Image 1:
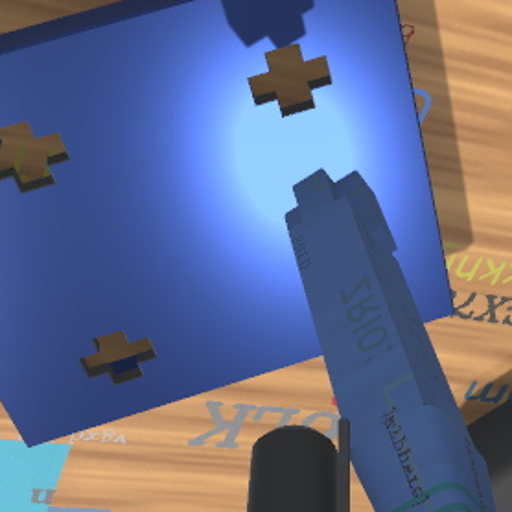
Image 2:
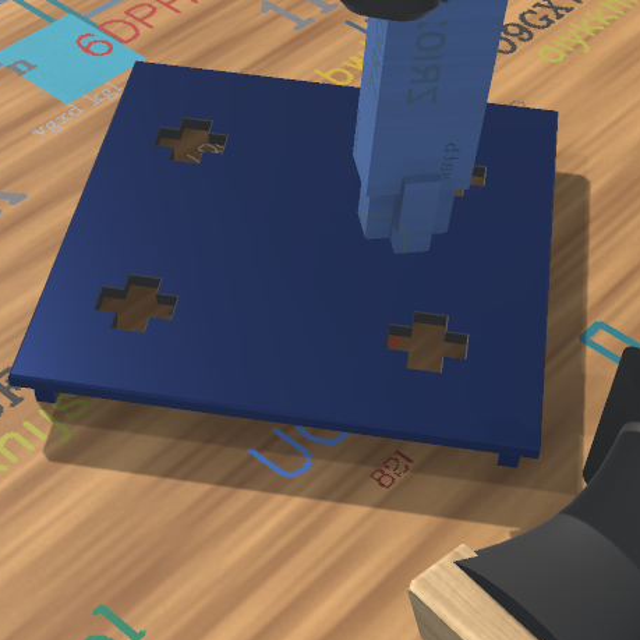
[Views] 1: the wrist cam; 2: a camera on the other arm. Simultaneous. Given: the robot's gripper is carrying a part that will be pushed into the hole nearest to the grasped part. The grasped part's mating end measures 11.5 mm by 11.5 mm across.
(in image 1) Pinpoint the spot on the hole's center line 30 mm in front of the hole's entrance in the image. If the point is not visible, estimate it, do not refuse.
[333, 210]
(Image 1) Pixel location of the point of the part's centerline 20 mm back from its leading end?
[365, 306]
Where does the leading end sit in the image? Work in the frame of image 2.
[402, 224]
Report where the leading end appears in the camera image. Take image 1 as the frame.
[328, 202]
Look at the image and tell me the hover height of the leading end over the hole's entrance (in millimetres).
22
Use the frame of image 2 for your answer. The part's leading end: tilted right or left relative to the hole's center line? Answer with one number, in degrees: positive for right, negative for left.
-2
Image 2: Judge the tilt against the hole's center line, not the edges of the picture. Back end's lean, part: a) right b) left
a
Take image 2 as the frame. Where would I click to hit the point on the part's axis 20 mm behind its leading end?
[421, 101]
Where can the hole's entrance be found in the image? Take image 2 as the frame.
[427, 341]
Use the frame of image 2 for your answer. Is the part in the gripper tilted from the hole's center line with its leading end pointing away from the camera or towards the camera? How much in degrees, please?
1 degree away
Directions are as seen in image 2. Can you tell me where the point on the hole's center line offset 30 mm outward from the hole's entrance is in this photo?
[452, 180]
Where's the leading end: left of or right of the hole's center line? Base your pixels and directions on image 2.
left
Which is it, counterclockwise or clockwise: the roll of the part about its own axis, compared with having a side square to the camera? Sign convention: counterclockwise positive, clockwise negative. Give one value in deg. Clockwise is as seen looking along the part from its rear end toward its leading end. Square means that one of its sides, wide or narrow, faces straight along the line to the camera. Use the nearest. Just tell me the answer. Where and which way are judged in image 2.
+19
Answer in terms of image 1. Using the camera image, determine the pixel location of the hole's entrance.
[290, 80]
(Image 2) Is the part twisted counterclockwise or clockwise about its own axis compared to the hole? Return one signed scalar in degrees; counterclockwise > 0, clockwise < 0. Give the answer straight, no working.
+19
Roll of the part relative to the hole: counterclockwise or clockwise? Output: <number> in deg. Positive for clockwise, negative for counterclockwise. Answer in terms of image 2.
-19
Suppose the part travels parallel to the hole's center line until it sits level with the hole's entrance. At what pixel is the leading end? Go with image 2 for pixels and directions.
[388, 336]
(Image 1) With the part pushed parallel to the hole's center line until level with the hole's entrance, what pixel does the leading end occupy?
[299, 111]
